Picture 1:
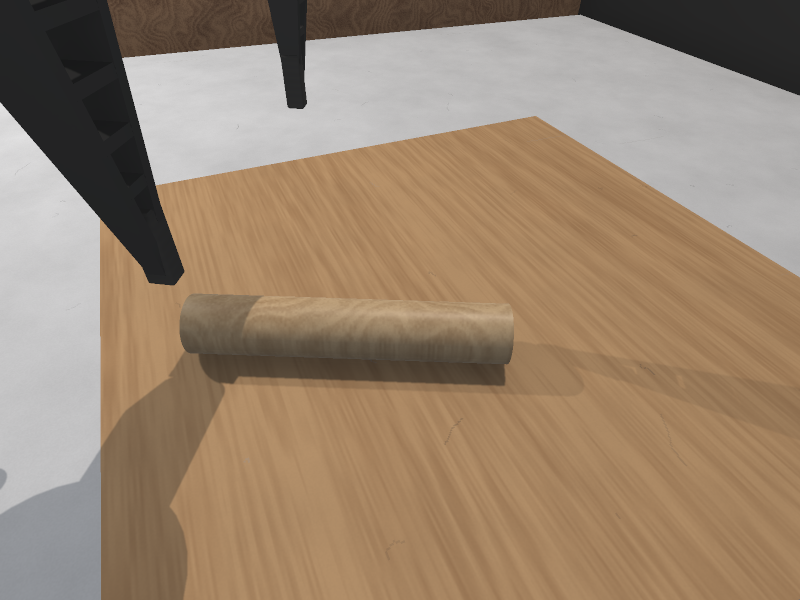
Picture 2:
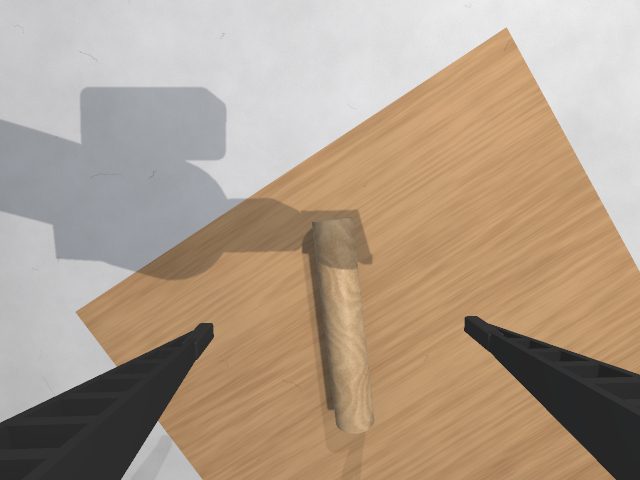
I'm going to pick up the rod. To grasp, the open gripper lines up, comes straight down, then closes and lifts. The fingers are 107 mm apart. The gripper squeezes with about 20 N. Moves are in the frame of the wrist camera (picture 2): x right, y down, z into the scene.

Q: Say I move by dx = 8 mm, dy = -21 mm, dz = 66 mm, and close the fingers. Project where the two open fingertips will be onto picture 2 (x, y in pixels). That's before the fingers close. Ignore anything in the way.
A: [260, 267] and [431, 263]

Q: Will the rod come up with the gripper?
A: No.

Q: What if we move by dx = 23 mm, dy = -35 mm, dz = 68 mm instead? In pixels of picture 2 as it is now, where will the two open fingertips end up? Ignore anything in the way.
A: [285, 245] and [454, 241]

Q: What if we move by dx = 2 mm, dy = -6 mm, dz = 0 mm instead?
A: [218, 317] and [468, 310]

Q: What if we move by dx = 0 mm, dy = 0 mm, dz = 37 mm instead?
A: [235, 311] and [434, 306]

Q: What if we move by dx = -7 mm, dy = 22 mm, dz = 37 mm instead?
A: [222, 352] and [421, 347]

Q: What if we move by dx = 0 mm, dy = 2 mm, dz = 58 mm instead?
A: [244, 307] and [422, 302]

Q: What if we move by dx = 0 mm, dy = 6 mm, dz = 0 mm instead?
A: [213, 343] and [463, 337]

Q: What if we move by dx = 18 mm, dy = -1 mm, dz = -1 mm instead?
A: [256, 327] and [507, 321]

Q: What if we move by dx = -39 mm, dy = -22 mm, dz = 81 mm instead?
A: [193, 264] and [353, 261]
